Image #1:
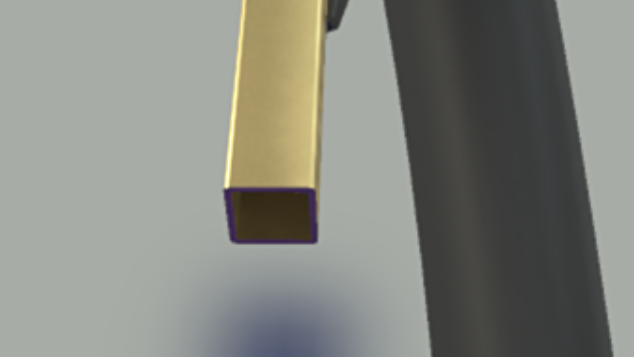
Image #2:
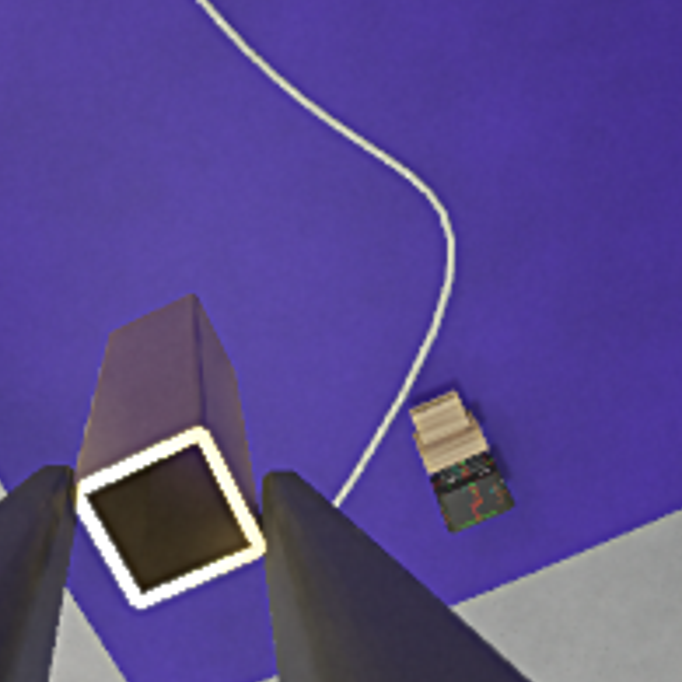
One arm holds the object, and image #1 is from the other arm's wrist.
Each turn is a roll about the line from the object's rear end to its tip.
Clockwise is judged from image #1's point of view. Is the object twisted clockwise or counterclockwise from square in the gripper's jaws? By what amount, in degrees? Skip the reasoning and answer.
28° clockwise
